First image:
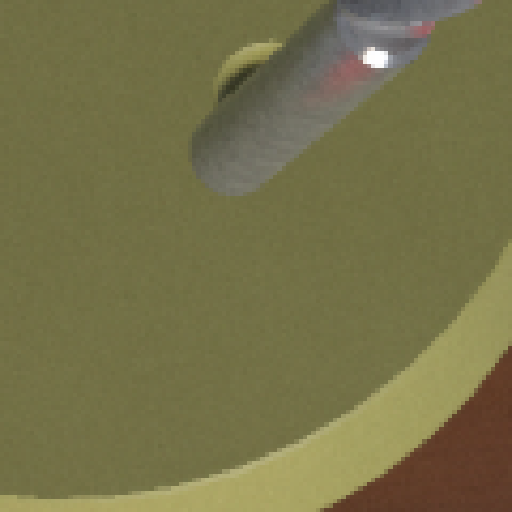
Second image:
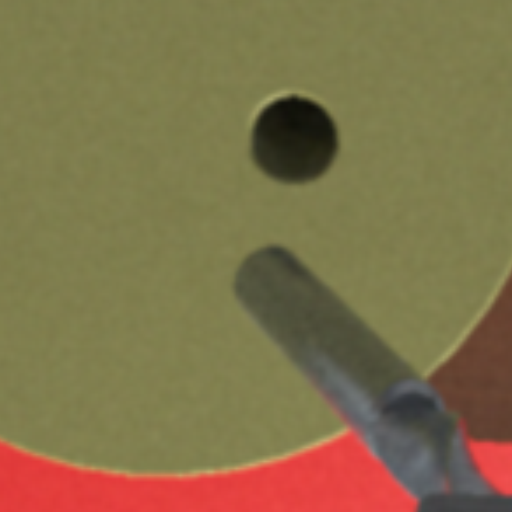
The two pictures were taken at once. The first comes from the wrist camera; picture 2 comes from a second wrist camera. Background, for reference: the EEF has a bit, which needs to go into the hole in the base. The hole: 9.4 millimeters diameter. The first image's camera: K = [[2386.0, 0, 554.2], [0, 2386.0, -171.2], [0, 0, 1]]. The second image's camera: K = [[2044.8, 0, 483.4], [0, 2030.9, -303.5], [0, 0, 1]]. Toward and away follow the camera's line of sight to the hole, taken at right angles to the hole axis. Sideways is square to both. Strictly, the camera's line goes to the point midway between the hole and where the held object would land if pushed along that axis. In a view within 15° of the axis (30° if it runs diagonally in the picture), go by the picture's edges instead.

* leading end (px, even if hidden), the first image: (228, 155)
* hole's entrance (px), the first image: (267, 91)
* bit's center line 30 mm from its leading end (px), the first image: (351, 47)
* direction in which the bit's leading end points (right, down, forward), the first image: [-0.42, 0.39, 0.82]
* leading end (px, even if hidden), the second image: (266, 279)
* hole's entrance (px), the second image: (293, 138)
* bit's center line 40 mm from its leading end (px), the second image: (419, 438)
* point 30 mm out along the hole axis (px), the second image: (251, 211)
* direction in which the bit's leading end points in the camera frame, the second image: [-0.42, -0.08, 0.90]
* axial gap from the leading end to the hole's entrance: 13.3 mm
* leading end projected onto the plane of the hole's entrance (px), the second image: (284, 242)
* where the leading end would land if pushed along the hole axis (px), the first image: (251, 208)
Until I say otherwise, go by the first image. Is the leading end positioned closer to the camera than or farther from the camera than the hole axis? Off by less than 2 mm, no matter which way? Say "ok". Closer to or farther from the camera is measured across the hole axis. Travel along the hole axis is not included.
closer
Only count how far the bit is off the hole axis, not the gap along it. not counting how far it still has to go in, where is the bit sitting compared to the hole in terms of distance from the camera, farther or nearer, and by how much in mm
nearer, 10.2 mm
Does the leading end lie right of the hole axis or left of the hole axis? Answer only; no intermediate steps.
left
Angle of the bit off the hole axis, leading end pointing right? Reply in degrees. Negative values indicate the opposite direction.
-23
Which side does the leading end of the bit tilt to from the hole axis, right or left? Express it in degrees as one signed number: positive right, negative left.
-23
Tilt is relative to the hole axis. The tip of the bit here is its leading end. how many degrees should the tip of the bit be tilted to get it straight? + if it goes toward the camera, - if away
+15°
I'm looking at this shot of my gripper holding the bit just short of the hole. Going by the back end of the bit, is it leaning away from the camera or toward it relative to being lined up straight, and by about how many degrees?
Toward the camera, 15°
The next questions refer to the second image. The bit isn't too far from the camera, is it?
Yes, it is.
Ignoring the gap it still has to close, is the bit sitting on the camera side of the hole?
No
